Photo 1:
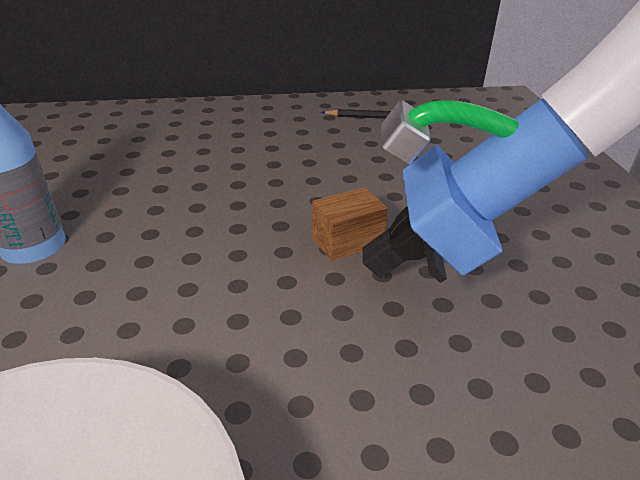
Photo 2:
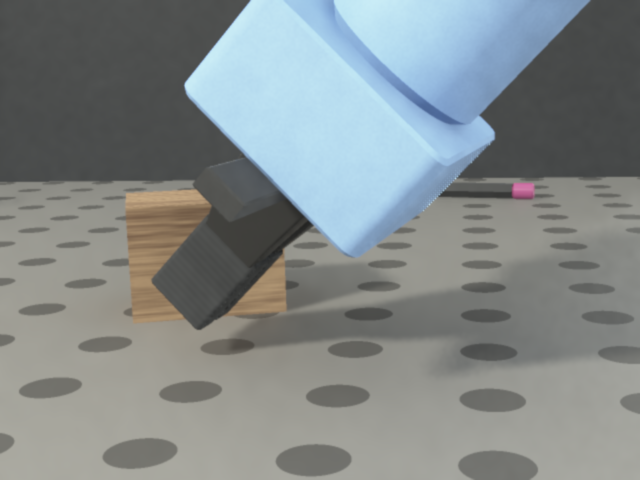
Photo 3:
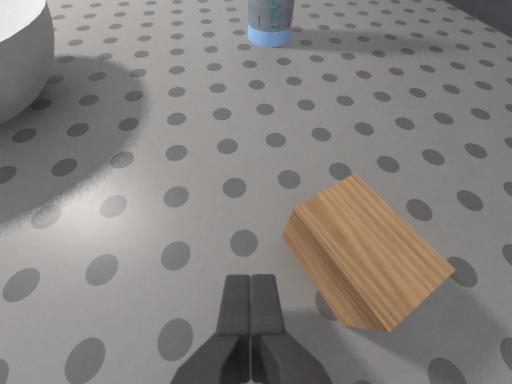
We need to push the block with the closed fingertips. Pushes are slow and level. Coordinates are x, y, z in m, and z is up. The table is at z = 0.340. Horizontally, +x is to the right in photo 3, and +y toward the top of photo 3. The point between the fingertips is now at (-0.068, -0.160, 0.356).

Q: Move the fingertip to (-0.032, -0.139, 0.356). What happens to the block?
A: It slides, and turns clockwise by about 20° (seen from above).

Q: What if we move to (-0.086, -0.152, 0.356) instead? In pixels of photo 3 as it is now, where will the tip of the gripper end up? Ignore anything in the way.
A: (211, 276)

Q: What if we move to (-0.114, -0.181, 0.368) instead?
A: (111, 362)
